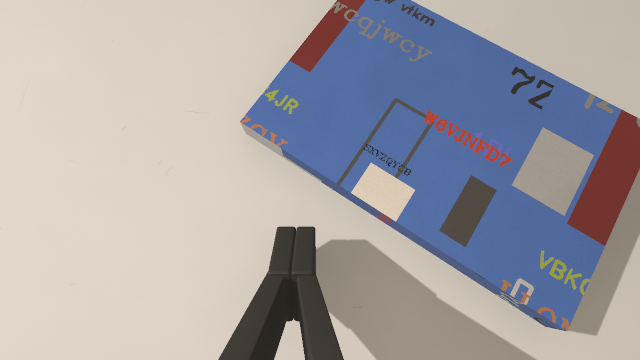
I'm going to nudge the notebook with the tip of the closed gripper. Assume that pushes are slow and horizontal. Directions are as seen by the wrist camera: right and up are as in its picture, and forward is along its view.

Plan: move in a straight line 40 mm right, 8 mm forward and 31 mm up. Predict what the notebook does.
It slides along with almost no turn.
